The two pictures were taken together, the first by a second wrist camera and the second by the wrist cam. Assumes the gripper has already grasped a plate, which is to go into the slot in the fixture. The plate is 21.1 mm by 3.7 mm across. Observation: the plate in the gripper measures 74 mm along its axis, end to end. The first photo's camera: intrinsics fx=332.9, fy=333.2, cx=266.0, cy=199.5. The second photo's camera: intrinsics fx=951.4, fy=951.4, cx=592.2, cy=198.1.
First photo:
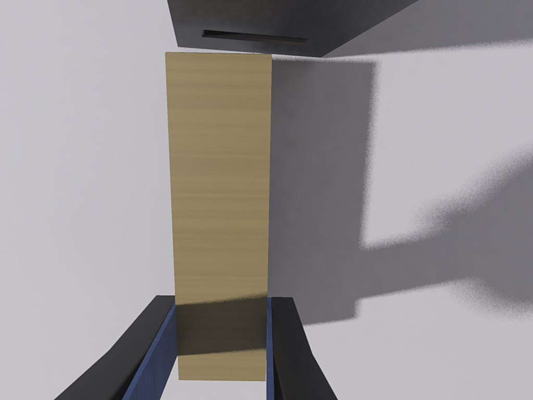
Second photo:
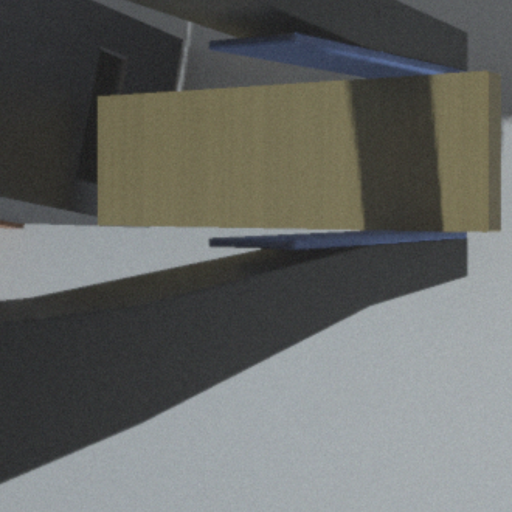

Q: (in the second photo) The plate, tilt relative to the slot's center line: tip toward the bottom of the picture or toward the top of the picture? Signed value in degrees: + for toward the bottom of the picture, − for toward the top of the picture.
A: 0.5
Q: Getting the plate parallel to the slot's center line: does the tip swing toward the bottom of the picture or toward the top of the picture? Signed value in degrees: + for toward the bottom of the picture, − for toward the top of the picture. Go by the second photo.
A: -0.5
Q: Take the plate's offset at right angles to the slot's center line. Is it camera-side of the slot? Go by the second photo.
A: Yes.
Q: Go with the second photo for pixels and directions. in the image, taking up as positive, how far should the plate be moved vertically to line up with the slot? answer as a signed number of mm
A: +8 mm
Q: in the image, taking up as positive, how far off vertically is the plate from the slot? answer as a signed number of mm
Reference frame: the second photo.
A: -8 mm
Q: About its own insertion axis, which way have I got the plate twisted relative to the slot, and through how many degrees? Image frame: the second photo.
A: Counterclockwise, through 11.4 degrees.
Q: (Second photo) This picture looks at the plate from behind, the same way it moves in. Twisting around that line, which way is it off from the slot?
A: Counterclockwise.
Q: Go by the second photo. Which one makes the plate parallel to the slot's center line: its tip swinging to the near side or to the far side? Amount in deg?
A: 0.2° to the far side
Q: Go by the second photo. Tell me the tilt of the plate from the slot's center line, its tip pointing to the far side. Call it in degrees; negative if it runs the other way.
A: -0.2
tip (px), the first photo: (219, 54)
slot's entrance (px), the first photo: (258, 38)
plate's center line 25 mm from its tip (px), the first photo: (221, 177)
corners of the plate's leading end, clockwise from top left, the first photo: (164, 51), (271, 53), (271, 57), (170, 55)
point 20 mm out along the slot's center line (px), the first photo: (256, 136)
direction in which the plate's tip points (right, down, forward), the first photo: [0.02, -0.98, -0.20]
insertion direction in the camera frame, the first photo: [0.03, -0.98, -0.20]
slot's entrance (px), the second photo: (102, 116)
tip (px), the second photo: (107, 161)
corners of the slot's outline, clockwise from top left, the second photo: (102, 50), (125, 58), (102, 182), (78, 177)
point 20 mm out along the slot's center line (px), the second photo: (187, 113)
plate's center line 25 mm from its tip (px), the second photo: (218, 158)
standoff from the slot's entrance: 4 mm
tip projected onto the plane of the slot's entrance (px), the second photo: (91, 161)
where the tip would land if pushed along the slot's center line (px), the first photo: (219, 34)
